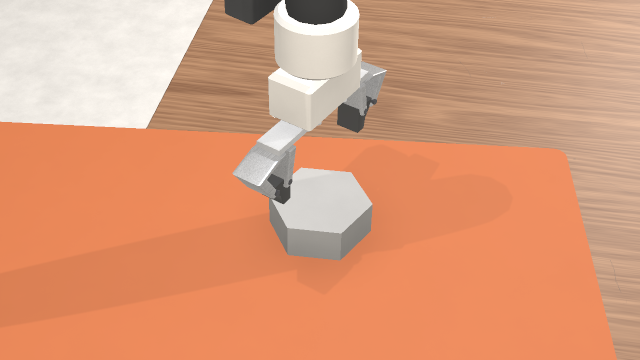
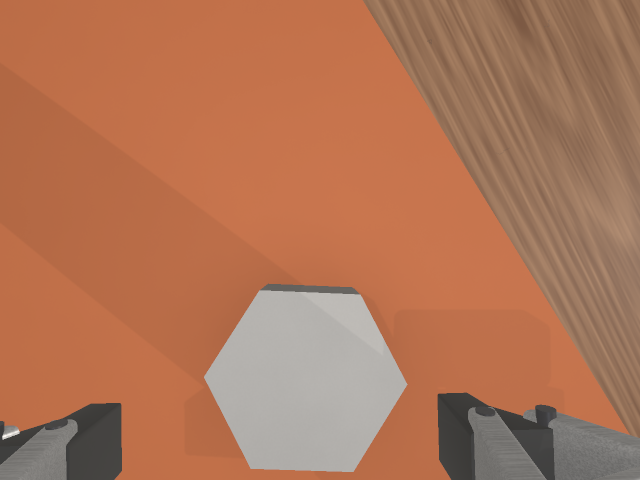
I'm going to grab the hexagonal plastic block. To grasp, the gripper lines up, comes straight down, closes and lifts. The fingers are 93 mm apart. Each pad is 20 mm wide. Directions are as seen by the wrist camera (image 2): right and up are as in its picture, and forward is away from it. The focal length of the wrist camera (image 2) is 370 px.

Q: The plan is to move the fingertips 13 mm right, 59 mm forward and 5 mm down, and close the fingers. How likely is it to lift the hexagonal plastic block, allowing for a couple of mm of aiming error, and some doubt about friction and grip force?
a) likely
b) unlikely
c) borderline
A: b

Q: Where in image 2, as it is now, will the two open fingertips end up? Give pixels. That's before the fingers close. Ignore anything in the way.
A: (220, 379) and (425, 373)
